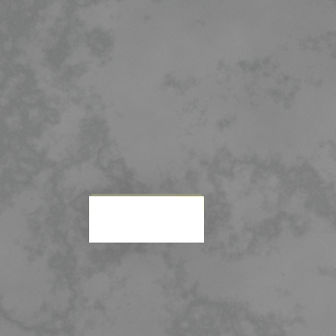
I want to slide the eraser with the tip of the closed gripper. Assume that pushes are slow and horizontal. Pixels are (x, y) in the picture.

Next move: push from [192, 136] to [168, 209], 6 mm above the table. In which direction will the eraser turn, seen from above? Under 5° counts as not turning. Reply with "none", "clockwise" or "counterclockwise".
clockwise
